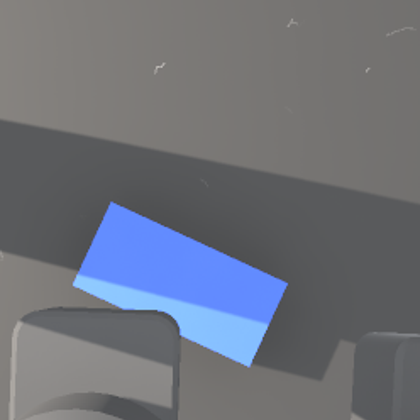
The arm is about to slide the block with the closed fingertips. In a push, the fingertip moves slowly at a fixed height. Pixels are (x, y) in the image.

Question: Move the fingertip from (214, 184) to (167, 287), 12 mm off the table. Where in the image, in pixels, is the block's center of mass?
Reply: (180, 284)

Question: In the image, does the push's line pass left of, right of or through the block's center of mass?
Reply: Left of it

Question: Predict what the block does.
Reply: It slides, and turns counterclockwise by about 25° (seen from above).
